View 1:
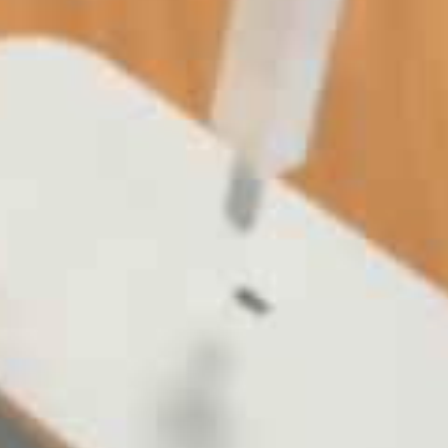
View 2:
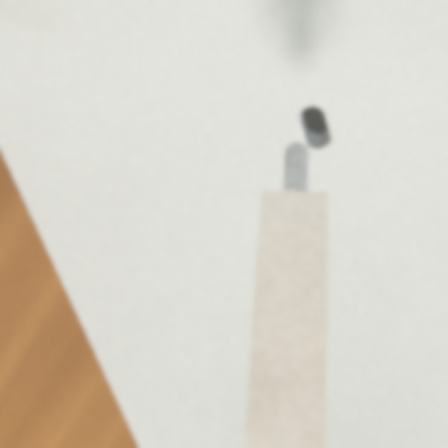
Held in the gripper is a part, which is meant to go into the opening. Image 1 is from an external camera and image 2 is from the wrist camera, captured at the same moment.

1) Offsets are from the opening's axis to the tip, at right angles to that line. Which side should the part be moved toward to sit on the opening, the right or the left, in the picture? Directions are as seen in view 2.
right
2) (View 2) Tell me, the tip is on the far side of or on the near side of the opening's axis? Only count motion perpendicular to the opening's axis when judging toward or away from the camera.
Near side
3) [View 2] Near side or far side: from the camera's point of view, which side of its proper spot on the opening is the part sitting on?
Near side
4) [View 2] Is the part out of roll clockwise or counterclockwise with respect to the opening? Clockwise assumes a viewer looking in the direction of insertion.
Clockwise
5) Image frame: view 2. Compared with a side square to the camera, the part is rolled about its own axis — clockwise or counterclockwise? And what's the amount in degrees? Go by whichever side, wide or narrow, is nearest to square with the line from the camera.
Counterclockwise, 1 deg
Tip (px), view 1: (238, 223)
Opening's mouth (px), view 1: (251, 300)
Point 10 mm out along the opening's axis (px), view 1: (267, 229)
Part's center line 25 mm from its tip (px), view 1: (280, 30)
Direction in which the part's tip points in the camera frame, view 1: [-0.08, 0.67, 0.73]
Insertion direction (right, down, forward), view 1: [-0.07, 0.68, 0.73]
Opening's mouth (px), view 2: (315, 128)
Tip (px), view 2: (296, 158)
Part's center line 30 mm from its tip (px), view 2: (287, 405)
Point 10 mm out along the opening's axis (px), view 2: (314, 193)
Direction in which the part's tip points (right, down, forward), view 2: [0.03, -0.74, 0.67]
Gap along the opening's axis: 9.1 mm
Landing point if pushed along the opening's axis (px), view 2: (298, 100)
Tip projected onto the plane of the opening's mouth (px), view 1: (224, 287)
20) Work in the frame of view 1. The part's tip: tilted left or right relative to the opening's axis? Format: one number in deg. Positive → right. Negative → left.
0
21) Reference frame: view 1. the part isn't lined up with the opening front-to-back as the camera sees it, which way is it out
back, away from the camera
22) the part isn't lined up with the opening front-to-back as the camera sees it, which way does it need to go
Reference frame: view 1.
forward, toward the camera
